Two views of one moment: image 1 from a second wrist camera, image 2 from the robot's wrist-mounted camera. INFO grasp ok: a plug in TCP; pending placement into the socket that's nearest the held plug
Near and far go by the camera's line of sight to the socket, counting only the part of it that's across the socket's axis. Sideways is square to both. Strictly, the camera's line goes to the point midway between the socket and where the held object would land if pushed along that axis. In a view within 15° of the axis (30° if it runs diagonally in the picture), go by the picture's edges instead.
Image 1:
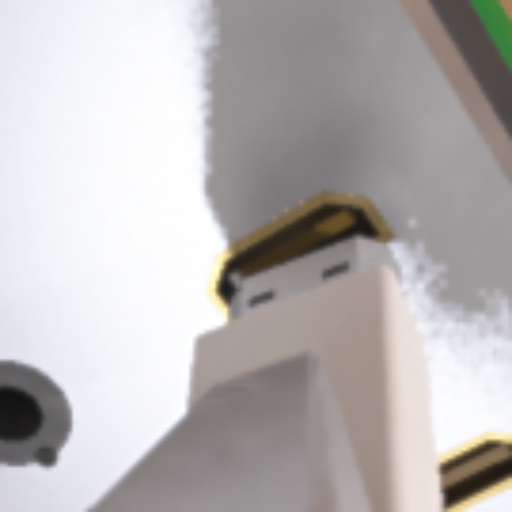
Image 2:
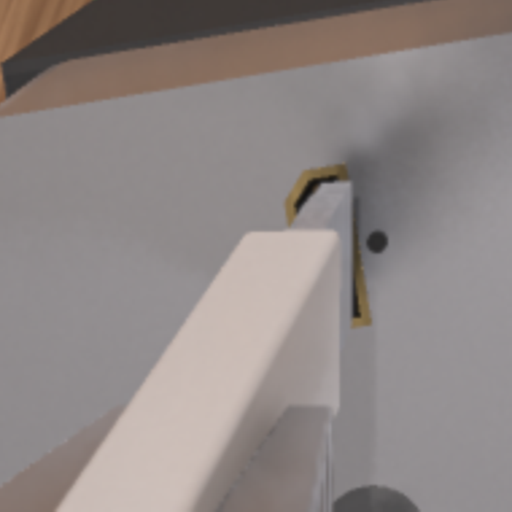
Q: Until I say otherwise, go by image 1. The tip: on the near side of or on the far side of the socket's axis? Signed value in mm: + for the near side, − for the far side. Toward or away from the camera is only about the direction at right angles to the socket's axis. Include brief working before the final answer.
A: Image 1: tip at (310, 280), socket at (290, 254)
Image 2: tip at (328, 254), socket at (326, 249)
Let g be the gap along the axis, d the offset away from image 1's camera, and s the offset to the right in image 1
s ≈ 1.8 mm
In image 1 it looks 1.8 mm out along the axis: 0.46 g + 0.89 d - 0.01 s = 1.8
In image 2 it looks 0.3 mm out along the axis: 0.59 g - 0.05 d - 0.81 s = 0.3
Solving: g = 3.0 mm, d = 0.5 mm
Answer: -0.5

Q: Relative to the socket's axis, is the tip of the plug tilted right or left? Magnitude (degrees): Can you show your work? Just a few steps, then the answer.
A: Tip at (310, 280)
10 mm back along its center line: (310, 348)
If it were straight, that would be at (307, 344)
The difference has a component of 3.1 px right
At about 13.45 px/mm, that's 3.1 / 13.45 = 0.2 mm
Its tail end leans asin(0.2 / 10) = 1° that way, so its tip points left
Answer: left, 1°

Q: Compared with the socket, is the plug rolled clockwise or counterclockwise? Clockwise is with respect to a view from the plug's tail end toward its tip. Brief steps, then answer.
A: Across its tip, its midline runs from (231, 310) to (392, 249)
Matched to the socket, that would run from (238, 320) to (386, 237)
So it's rolled about 9° clockwise
Answer: clockwise

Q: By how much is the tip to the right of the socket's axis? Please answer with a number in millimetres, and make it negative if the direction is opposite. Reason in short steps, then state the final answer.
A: Tip at (310, 280), socket at (290, 254)
Gap along the axis ≈ 3.0 mm
Pushed straight in, it lands at (311, 262)
Its miss has a component of 22.1 px right
Scale that way ≈ 12.42 px/mm
Offset = 22.1 / 12.42 = 1.8 mm
Answer: 1.8

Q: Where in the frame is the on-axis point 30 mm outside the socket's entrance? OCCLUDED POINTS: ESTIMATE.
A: (273, 467)

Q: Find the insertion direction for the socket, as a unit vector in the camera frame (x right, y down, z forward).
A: [-0.01, -0.61, 0.79]

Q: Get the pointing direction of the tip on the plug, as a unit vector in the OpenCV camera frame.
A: [-0.03, -0.63, 0.78]

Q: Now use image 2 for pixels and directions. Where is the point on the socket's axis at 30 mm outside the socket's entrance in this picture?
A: (167, 510)

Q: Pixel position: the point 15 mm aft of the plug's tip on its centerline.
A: (266, 367)

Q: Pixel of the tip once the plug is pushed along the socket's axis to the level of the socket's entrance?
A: (339, 235)

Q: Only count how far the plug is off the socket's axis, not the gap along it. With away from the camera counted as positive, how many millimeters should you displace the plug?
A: 1.8 mm

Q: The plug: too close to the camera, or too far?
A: Too close

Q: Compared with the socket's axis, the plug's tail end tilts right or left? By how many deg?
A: right, 2°

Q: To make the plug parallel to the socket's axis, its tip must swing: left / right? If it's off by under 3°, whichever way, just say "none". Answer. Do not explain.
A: none
